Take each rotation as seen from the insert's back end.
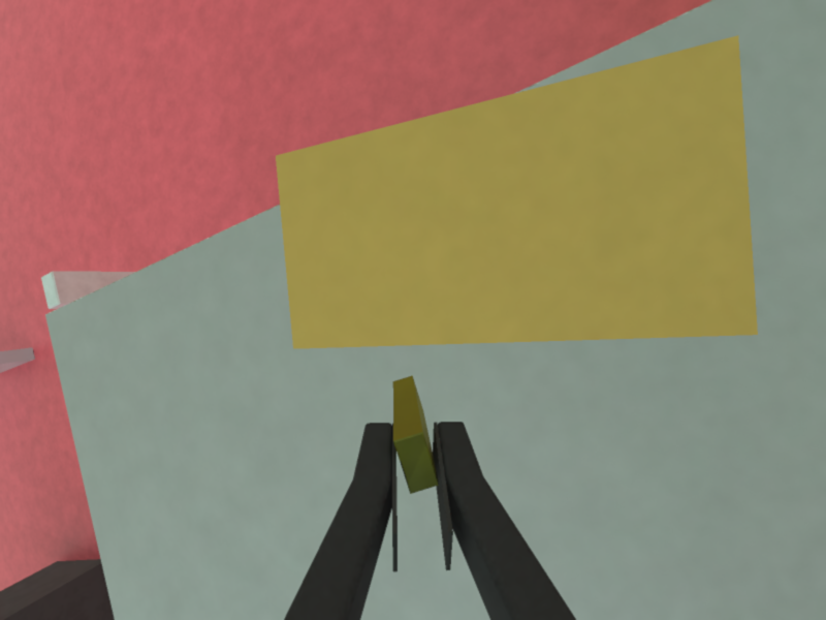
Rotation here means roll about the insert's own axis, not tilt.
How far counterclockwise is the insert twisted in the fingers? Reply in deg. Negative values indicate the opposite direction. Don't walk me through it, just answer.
17
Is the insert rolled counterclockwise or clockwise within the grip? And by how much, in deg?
Counterclockwise, 17°
